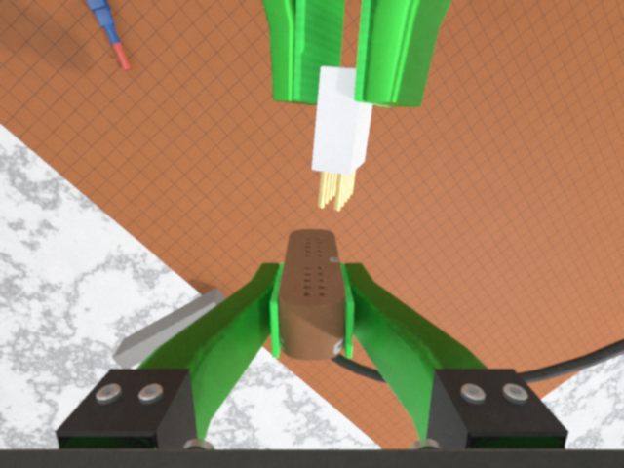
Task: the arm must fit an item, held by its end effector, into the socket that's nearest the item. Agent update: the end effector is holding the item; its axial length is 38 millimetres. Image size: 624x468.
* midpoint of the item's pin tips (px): (336, 199)
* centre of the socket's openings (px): (314, 279)
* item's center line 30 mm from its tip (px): (348, 102)
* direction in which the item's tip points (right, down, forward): [-0.09, 0.92, 0.37]
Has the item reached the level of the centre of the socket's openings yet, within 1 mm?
no
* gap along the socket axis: 29 mm
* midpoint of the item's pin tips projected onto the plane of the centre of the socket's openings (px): (334, 279)
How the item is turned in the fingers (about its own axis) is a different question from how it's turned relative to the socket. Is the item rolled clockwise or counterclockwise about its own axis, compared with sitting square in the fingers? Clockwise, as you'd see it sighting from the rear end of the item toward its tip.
counterclockwise
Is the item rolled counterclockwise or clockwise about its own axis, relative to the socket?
clockwise
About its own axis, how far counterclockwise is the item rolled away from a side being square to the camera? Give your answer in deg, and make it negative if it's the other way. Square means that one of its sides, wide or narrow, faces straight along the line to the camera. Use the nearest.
-11
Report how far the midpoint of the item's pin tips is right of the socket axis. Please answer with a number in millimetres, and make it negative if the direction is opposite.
7
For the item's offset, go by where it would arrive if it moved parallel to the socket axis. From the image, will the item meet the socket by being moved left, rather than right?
Yes
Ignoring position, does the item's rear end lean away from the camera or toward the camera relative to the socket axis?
toward
